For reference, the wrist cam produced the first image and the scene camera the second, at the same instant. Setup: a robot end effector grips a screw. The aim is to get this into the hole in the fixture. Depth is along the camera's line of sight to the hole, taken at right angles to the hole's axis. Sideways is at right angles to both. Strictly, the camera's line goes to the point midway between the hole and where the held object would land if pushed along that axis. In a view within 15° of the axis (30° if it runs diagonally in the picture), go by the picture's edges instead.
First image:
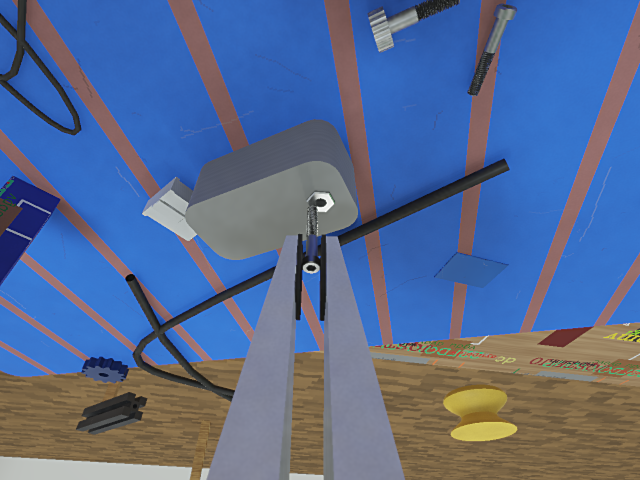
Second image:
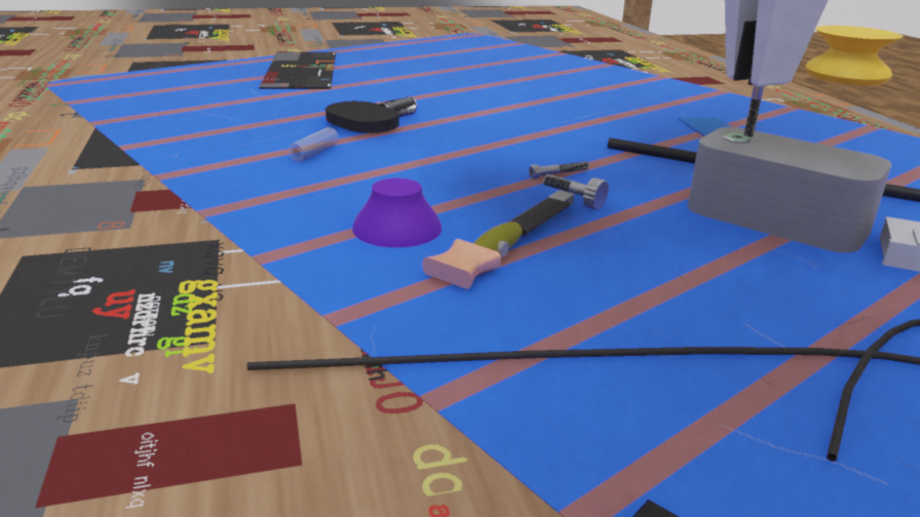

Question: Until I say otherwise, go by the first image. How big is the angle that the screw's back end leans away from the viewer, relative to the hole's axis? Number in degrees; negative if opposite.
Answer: 0.0
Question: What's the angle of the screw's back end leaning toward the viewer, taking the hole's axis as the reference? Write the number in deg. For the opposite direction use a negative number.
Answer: 0.0
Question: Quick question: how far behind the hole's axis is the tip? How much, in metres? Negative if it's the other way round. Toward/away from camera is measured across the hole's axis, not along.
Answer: 0.002
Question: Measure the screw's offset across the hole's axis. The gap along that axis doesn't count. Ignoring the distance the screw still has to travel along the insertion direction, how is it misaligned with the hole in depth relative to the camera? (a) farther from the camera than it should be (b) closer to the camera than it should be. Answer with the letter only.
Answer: a
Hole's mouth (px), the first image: (320, 202)
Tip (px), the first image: (312, 209)
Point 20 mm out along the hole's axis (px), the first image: (320, 243)
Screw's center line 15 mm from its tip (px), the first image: (311, 238)
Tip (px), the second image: (748, 135)
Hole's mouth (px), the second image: (737, 136)
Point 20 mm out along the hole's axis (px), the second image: (748, 85)
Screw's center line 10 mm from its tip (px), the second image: (753, 110)
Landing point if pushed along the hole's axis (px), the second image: (747, 138)
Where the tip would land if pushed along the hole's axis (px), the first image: (312, 207)
